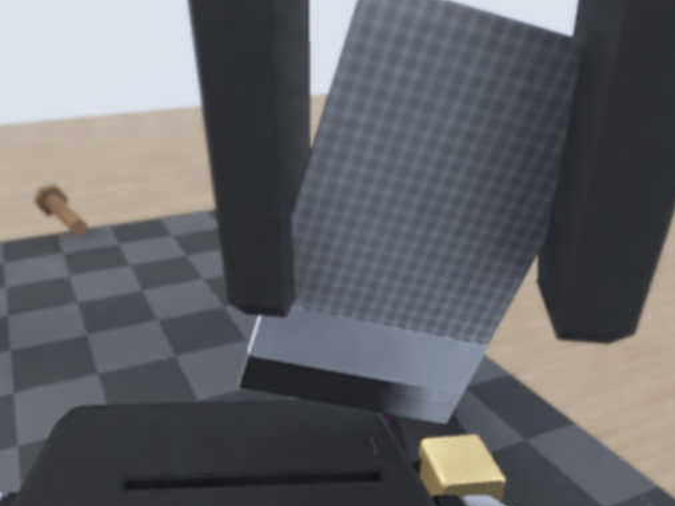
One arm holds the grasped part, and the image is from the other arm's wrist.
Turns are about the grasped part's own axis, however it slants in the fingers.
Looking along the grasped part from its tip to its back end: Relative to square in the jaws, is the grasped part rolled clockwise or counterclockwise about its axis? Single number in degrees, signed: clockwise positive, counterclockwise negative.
18

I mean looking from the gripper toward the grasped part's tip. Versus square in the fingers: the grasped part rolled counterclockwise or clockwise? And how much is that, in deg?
18° counterclockwise

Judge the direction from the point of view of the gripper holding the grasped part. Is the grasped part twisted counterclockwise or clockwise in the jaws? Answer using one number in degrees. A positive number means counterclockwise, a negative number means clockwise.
18

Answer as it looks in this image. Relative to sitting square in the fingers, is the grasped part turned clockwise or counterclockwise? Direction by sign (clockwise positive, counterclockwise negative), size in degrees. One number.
-18
